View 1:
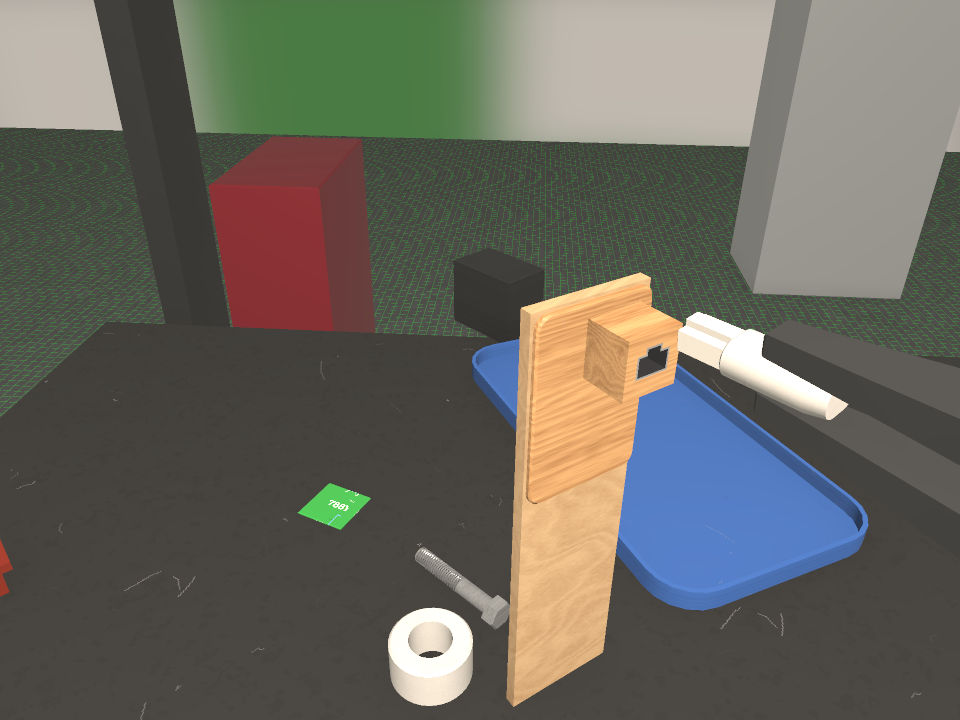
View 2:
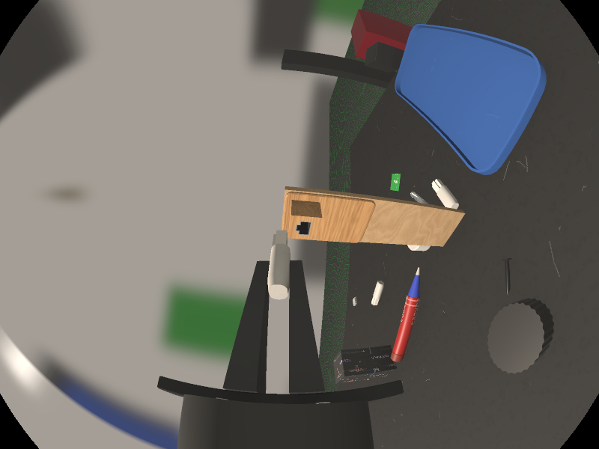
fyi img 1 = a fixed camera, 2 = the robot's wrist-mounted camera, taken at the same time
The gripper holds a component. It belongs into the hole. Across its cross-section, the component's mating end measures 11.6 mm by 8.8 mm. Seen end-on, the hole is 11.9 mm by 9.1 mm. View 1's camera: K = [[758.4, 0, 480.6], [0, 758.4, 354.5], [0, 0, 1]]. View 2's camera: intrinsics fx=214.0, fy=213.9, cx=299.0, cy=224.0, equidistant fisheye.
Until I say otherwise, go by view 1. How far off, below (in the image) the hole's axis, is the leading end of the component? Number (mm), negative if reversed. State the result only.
-13.4
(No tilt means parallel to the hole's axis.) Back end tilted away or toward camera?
away
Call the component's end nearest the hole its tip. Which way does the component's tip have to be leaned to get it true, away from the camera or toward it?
Away
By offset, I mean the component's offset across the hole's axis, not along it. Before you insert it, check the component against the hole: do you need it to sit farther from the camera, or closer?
Farther
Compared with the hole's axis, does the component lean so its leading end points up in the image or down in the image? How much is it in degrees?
3° down
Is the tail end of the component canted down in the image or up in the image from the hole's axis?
Up
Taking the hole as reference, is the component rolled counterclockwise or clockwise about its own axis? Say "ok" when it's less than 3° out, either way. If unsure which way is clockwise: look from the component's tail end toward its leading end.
Counterclockwise
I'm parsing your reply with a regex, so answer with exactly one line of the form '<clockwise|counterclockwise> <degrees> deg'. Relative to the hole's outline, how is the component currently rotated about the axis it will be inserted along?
counterclockwise 7 deg
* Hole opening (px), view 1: (652, 363)
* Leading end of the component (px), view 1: (690, 331)
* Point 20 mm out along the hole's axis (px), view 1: (703, 393)
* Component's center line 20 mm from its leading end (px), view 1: (752, 358)
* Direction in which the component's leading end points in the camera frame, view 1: [-0.63, -0.38, 0.68]
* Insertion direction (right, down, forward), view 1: [-0.55, -0.41, 0.72]
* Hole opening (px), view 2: (304, 228)
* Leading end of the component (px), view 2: (282, 236)
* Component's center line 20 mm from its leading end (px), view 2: (280, 258)
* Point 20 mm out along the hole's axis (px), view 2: (305, 249)
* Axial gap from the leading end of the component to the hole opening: 11.1 mm
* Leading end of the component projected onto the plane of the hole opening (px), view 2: (283, 225)
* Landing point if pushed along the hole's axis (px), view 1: (661, 316)
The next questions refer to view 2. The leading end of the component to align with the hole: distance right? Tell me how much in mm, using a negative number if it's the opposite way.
+15.3
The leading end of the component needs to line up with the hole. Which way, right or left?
Right
